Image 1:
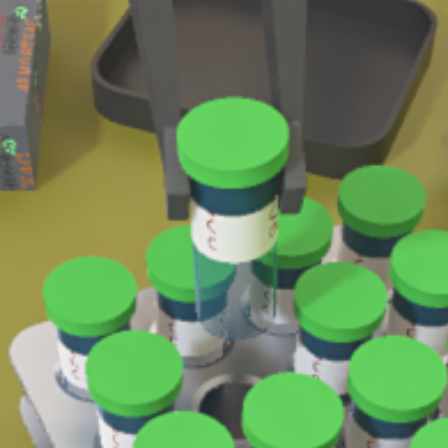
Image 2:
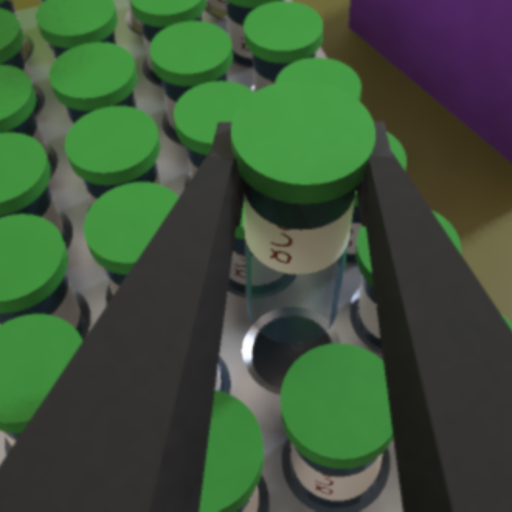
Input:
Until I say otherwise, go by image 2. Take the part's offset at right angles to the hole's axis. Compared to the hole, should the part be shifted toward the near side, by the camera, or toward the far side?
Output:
Toward the far side, 6 mm.
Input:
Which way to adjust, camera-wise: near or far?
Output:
Far.
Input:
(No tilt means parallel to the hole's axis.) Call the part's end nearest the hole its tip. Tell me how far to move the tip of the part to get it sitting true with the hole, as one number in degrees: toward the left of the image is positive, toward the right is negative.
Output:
-2°
